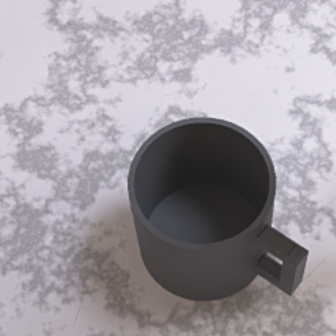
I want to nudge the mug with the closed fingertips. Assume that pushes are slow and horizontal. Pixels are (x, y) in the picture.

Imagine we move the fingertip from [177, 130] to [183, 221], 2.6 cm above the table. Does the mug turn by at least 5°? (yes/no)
yes
